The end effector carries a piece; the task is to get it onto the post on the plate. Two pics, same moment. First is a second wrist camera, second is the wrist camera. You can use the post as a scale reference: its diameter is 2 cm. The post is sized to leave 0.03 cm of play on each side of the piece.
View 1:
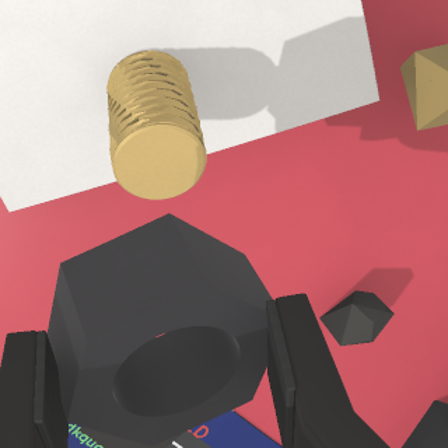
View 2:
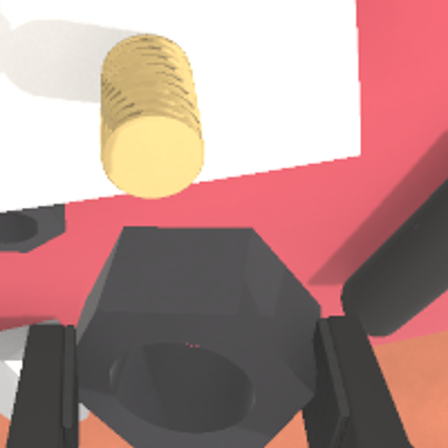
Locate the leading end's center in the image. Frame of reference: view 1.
(144, 300)

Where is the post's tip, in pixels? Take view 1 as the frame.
(159, 165)

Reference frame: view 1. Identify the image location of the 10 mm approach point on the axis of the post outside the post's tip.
(163, 196)

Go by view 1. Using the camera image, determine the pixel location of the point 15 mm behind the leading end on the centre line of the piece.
(173, 364)

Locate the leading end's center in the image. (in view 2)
(200, 303)

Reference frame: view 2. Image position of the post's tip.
(153, 160)

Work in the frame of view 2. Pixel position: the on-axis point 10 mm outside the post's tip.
(156, 195)

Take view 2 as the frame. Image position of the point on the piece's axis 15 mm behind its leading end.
(184, 379)

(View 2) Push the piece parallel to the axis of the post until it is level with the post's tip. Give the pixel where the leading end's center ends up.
(183, 160)

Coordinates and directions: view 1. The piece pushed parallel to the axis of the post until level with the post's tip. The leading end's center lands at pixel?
(132, 169)

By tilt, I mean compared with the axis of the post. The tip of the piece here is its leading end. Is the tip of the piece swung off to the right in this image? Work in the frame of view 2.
Yes.

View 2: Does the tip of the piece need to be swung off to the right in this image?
No.

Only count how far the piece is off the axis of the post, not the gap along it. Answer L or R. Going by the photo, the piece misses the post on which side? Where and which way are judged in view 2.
R

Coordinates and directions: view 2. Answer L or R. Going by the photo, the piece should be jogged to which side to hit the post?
L
